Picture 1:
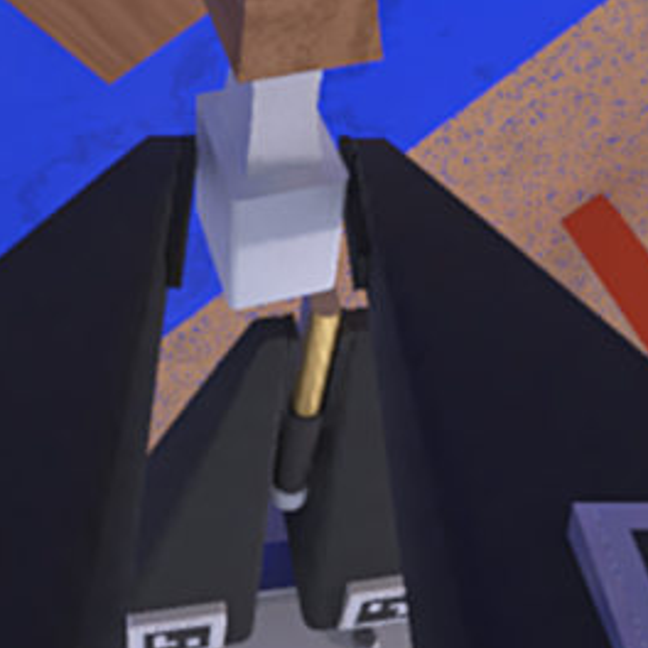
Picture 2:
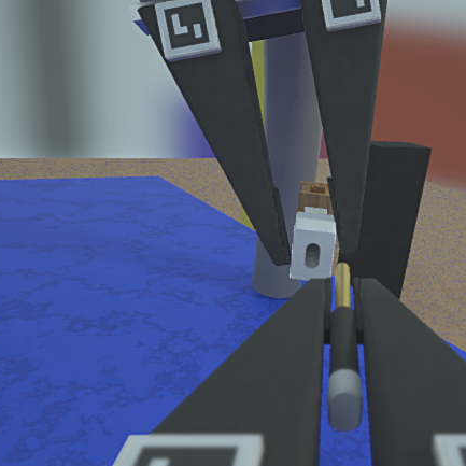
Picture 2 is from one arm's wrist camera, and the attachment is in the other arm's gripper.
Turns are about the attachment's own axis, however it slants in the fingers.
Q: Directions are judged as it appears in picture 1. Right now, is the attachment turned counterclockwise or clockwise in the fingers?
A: Counterclockwise
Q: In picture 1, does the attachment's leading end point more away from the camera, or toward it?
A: Away
